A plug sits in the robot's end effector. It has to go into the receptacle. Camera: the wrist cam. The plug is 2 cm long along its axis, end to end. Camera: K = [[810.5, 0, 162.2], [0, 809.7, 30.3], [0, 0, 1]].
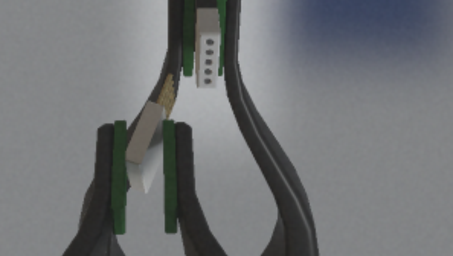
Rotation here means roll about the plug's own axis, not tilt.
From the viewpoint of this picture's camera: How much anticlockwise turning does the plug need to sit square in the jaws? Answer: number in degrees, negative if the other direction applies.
-3.9

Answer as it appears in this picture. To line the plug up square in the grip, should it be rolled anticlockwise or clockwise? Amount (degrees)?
3.9° clockwise

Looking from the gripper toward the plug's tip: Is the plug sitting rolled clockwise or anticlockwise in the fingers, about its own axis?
anticlockwise

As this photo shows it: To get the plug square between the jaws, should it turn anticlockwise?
no
